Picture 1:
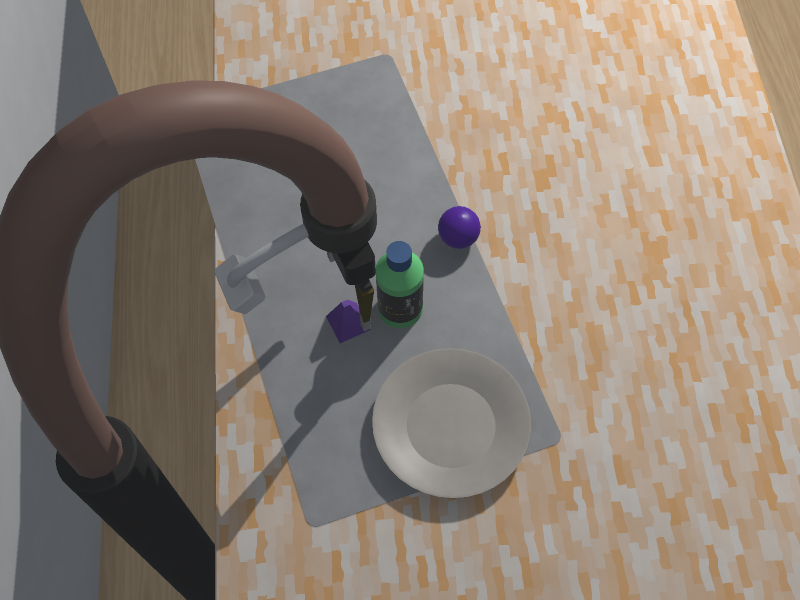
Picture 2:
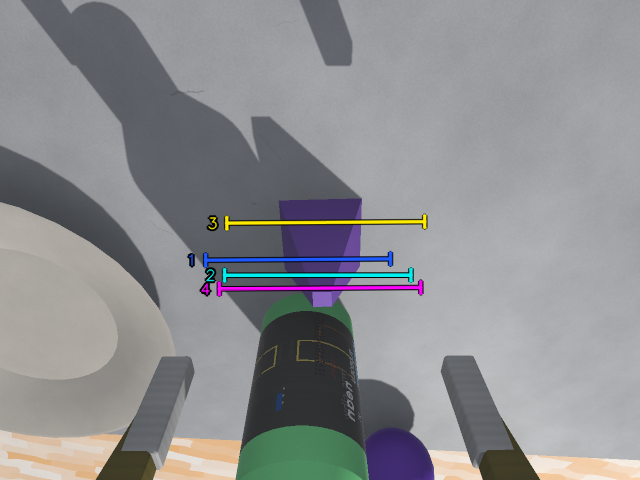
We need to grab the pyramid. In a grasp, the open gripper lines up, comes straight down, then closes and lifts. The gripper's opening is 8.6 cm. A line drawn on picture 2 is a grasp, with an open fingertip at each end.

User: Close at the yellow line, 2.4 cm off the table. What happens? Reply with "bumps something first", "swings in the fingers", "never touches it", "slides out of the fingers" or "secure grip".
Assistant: never touches it

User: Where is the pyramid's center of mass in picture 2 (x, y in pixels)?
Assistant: (321, 251)
